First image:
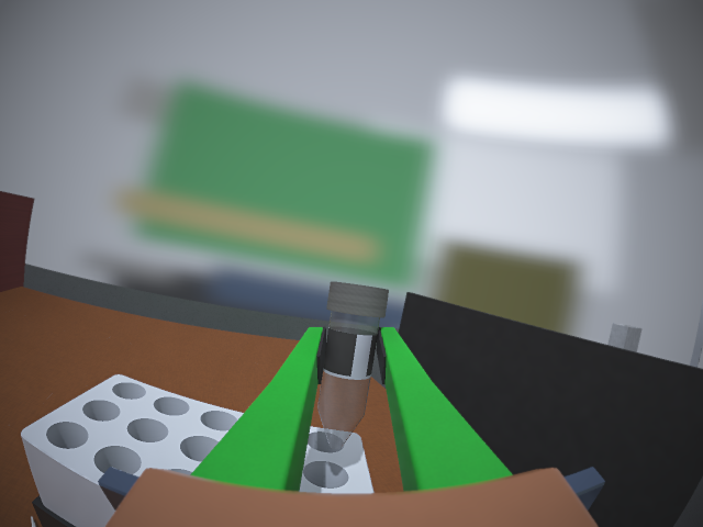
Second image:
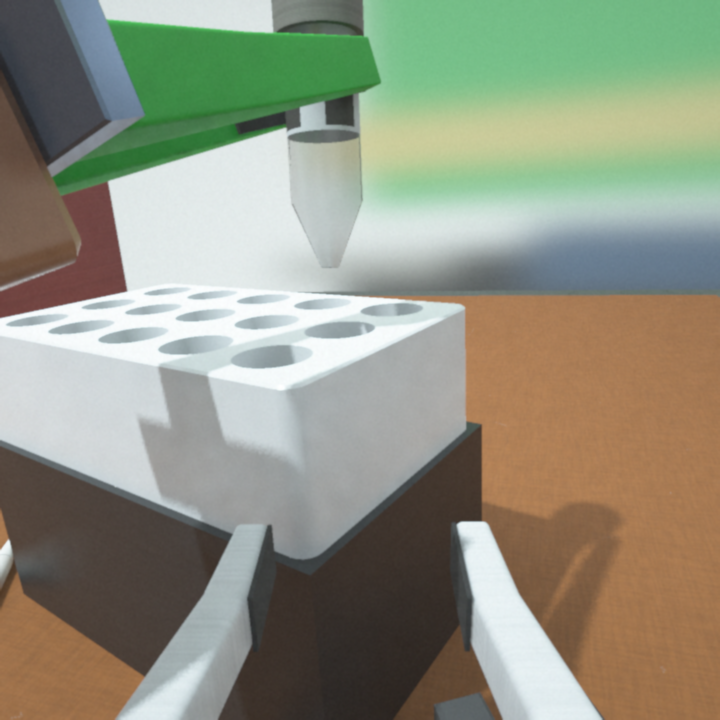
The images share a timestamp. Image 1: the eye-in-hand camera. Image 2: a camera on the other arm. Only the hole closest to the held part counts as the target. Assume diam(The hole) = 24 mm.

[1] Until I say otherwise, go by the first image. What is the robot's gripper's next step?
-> Tilt the held part's back end 3 deg right and 5 deg closer to the camera, pivoting on its tip. Move the held part 1.6 mm left and 3.7 mm farther from the camera. Then push it straight in.

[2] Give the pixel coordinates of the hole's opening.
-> x=326, y=474

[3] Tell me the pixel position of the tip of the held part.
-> x=335, y=446

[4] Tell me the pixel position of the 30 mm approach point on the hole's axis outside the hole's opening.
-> x=336, y=428

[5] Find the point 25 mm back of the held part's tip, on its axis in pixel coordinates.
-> x=342, y=401

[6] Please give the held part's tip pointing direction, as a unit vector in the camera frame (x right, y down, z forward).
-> [-0.14, 0.99, -0.09]

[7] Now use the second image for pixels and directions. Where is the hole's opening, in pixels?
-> x=339, y=329

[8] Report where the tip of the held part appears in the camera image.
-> x=330, y=267

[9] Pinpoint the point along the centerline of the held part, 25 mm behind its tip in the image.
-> x=326, y=185

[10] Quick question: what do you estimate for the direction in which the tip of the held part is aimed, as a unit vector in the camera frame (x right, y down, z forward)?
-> [0.04, 0.98, 0.19]

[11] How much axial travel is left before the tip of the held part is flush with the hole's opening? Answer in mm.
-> 21.3 mm

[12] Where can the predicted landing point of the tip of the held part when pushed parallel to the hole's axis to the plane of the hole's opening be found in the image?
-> x=335, y=332

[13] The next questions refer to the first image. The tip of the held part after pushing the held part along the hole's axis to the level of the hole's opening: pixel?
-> x=328, y=478

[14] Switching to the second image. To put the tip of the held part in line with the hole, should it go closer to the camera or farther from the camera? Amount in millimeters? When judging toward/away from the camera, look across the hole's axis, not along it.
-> 3.7 mm farther

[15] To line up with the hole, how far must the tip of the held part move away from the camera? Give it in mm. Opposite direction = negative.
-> 3.7
